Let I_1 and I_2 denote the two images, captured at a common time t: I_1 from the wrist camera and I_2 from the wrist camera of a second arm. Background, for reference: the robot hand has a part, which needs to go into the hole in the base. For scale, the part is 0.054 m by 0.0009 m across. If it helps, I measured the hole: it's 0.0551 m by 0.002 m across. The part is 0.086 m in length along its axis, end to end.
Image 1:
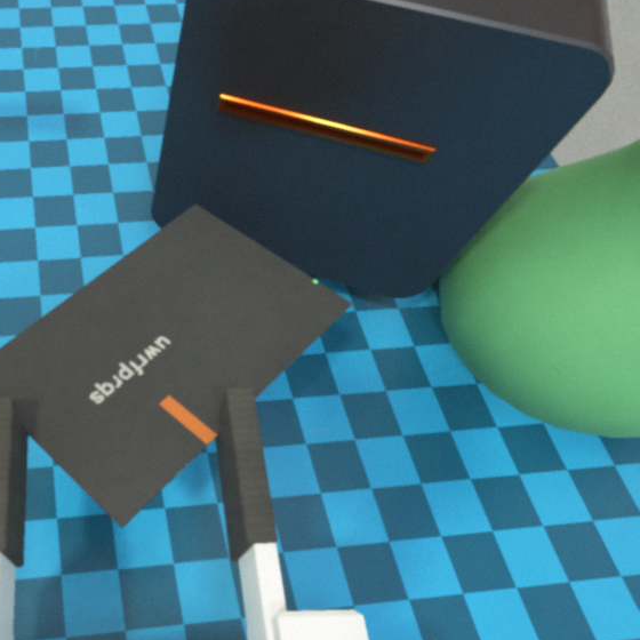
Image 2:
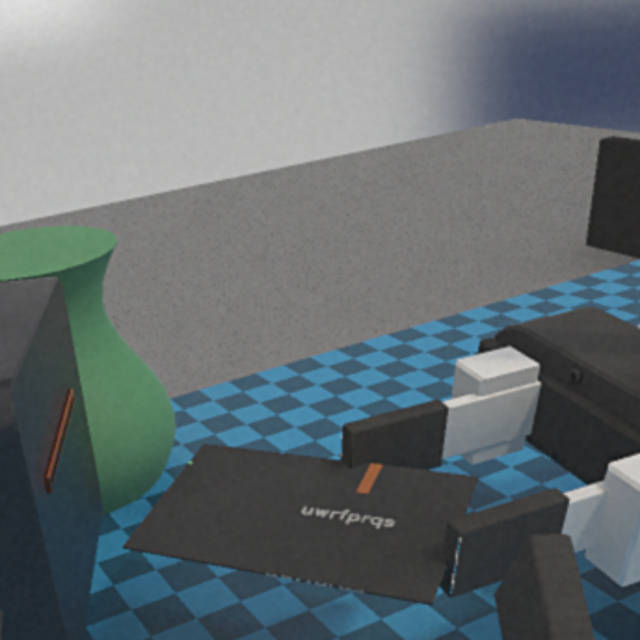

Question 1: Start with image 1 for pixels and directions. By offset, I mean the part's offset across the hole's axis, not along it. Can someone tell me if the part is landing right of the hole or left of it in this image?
It's landing left of it.
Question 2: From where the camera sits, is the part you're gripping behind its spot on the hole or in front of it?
Behind
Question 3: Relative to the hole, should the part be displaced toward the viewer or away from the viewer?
Toward the viewer
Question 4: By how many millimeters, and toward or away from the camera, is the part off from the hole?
20 mm away from the camera.
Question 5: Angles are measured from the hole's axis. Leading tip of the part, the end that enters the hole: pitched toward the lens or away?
Away
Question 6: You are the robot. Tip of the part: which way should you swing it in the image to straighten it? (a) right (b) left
b
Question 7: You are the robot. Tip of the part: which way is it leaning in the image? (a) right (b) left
a
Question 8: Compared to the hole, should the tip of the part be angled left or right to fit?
Left.
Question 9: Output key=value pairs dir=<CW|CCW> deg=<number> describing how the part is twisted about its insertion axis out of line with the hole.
dir=CCW deg=5.0
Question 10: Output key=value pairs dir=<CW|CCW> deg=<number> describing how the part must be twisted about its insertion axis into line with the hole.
dir=CW deg=5.0
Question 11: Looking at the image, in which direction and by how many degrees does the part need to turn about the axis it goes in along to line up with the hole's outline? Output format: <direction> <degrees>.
clockwise 5.0
